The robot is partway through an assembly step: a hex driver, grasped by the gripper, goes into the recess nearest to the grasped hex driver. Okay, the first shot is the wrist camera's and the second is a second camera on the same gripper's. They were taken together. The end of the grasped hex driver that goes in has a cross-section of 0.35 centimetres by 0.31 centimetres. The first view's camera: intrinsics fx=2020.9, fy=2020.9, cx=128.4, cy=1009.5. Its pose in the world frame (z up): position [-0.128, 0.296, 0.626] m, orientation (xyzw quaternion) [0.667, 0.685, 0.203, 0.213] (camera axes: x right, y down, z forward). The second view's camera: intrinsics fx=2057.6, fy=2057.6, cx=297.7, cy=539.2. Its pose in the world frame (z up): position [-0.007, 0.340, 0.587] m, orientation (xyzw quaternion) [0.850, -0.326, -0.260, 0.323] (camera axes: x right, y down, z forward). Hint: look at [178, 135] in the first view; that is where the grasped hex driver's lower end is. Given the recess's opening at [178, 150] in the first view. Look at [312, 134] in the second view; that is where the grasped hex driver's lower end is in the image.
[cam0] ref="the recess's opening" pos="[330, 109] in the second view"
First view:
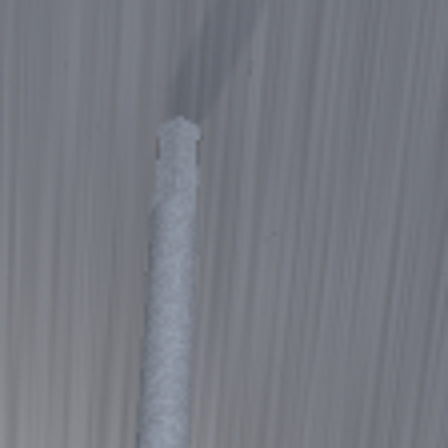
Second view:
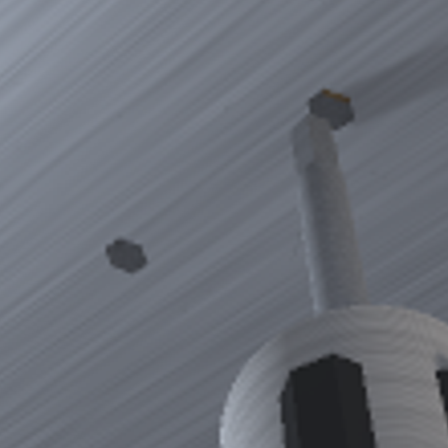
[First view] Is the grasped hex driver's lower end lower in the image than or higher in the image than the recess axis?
higher
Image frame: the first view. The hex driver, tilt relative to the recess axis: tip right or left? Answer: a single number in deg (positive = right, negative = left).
1
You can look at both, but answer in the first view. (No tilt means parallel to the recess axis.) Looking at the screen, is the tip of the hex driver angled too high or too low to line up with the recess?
Too high
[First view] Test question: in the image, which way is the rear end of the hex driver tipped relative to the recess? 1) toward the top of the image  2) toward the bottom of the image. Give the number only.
2
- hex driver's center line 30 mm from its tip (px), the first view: [164, 402]
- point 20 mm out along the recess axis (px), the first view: [177, 211]
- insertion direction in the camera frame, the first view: [0.02, -0.56, 0.83]
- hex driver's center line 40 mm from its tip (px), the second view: [353, 370]
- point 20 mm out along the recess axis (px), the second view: [267, 275]
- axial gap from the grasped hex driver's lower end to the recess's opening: 2.0 mm
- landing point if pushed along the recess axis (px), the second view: [318, 119]
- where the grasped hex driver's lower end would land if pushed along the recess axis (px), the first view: [178, 130]
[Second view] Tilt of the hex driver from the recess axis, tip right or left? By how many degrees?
left, 11°
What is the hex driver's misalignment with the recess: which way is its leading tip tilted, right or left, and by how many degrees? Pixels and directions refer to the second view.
Left, 11 degrees
